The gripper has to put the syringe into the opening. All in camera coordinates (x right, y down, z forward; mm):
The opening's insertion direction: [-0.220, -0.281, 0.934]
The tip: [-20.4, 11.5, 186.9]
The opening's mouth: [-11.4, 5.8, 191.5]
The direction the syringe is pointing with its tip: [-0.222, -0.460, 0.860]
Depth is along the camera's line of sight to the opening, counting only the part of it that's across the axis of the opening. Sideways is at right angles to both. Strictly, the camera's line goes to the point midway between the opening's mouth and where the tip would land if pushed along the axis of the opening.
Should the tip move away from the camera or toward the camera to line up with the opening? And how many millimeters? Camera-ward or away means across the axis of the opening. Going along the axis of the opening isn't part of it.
0 mm

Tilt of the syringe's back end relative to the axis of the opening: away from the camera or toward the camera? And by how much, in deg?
11 deg away

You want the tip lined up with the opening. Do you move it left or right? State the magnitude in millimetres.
11 mm right
